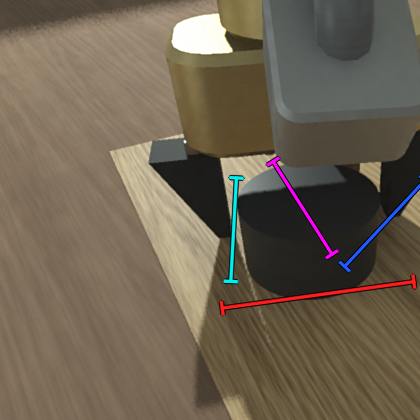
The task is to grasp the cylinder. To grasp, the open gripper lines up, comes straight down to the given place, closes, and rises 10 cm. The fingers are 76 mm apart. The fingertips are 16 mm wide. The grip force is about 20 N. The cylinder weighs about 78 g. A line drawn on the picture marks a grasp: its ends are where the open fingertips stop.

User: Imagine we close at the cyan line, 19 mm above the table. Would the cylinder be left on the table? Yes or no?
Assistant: Yes
